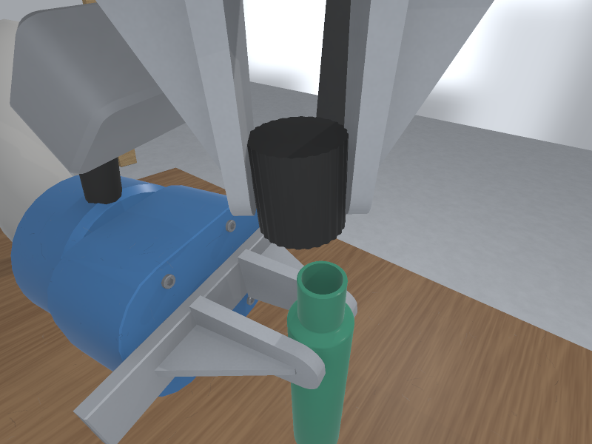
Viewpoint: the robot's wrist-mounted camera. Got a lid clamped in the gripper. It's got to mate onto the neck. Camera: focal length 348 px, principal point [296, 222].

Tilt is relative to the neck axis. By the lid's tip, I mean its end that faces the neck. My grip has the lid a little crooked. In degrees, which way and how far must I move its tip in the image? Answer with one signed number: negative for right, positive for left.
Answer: 2°

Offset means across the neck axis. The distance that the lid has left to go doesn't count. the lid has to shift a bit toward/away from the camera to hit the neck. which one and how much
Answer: away, 1.5 mm

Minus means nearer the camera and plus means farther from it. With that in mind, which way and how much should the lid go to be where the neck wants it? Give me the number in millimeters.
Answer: +1.5 mm

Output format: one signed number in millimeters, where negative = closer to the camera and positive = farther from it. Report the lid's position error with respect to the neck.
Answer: -1.5

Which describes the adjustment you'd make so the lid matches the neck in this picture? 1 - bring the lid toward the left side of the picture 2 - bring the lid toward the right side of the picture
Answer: 2
